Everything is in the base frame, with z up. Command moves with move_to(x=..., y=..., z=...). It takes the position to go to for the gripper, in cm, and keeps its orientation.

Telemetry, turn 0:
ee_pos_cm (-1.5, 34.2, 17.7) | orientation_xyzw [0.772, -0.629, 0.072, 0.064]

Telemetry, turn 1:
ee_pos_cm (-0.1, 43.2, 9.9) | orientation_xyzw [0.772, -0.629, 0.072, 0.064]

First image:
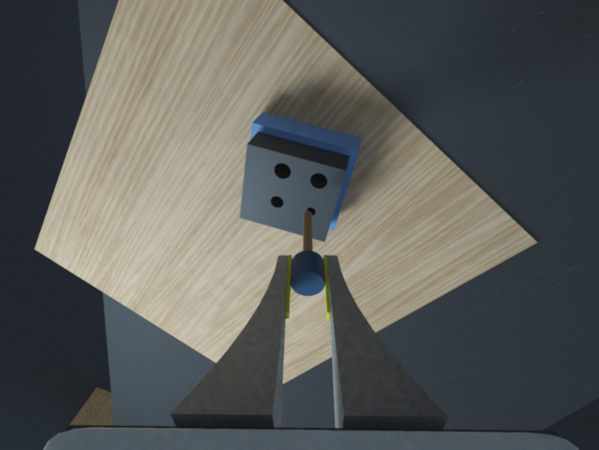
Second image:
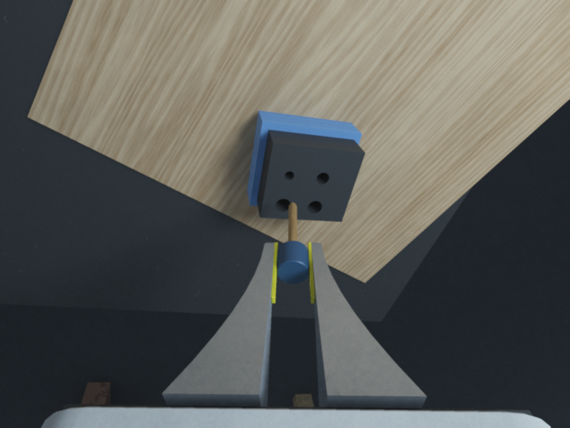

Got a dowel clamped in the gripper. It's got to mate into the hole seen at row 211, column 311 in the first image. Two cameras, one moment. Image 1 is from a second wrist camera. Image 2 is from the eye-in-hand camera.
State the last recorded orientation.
[0.772, -0.629, 0.072, 0.064]
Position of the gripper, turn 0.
(-1.5, 34.2, 17.7)
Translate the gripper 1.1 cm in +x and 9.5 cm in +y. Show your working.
Now at (-0.1, 43.2, 9.9)
Move by (1.1, 9.5, 0.0)
x: -0.1 + 1.1 = 1.0
y: 43.2 + 9.5 = 52.7
z: 9.9 + 0.0 = 9.9
Answer: move_to(x=1.0, y=52.7, z=9.9)
